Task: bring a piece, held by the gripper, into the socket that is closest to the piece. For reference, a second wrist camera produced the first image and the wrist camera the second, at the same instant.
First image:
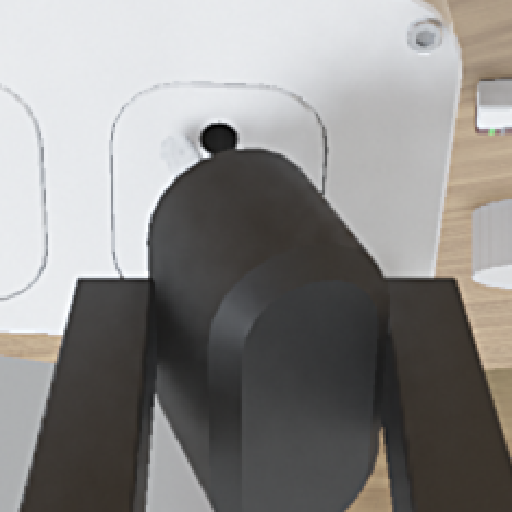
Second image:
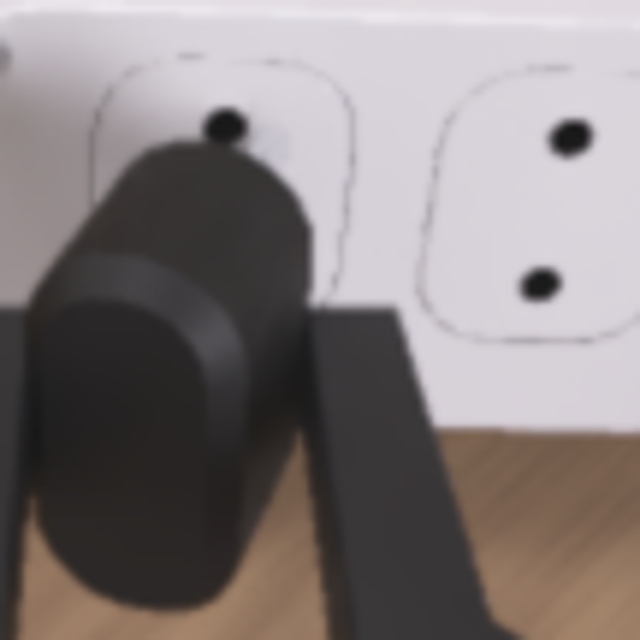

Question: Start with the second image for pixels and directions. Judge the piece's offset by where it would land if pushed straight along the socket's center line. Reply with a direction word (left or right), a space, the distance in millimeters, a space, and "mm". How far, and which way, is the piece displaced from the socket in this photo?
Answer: right 5.3 mm
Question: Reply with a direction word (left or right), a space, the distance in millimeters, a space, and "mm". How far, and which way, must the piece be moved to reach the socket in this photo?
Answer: left 5.3 mm
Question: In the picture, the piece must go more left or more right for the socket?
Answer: More left
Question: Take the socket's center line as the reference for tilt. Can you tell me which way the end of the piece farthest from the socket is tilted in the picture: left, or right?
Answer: Left
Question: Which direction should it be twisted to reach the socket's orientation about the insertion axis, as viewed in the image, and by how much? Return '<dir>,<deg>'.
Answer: clockwise,2
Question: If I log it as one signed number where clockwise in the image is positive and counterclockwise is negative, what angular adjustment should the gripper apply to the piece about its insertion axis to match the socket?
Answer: 2°
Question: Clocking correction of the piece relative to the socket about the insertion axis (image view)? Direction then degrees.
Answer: CW 2 deg
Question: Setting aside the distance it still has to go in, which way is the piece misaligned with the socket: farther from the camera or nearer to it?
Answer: Farther
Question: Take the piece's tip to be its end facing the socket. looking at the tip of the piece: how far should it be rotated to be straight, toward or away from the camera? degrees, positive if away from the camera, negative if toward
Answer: -3°
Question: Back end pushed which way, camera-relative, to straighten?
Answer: Away from the camera.
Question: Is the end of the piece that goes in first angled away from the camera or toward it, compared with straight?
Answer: away
